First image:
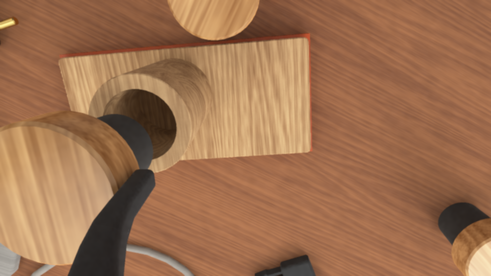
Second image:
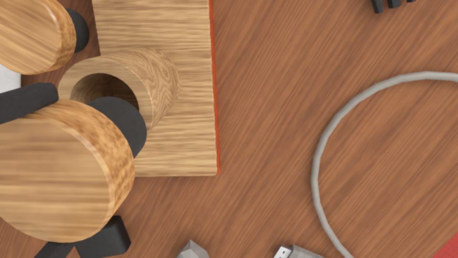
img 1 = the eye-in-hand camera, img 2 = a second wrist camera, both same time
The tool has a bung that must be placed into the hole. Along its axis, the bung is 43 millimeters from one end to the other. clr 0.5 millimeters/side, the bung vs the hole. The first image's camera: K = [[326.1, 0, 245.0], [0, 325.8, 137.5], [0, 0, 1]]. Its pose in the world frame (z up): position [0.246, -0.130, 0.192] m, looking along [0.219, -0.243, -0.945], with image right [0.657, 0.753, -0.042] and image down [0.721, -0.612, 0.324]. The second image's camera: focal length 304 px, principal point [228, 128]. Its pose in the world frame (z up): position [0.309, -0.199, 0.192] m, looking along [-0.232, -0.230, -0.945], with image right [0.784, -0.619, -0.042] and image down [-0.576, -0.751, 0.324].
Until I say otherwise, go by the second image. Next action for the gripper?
Swing the bung's tail end 3.6° right, pivoting on its leading end. Shift the bung 6.4 mm left and 6.5 mm up in the image. Then push it straight in.
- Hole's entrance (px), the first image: [139, 126]
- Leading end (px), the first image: [118, 148]
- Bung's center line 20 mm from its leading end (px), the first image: [90, 167]
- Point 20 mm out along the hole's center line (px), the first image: [118, 143]
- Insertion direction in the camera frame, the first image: [0.04, -0.32, 0.94]
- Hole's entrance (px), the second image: [104, 108]
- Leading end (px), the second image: [114, 129]
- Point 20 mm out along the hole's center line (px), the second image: [80, 122]
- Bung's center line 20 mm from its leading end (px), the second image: [87, 149]
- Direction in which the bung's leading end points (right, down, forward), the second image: [0.10, -0.35, 0.93]
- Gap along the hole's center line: 7.4 mm
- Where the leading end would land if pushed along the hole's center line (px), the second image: [121, 123]
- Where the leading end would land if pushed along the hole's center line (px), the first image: [126, 142]
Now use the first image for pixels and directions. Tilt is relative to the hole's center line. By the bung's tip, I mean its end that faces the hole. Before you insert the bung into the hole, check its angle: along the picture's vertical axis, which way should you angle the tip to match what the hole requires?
Up
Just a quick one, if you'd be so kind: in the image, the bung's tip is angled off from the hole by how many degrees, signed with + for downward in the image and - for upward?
+3.5°
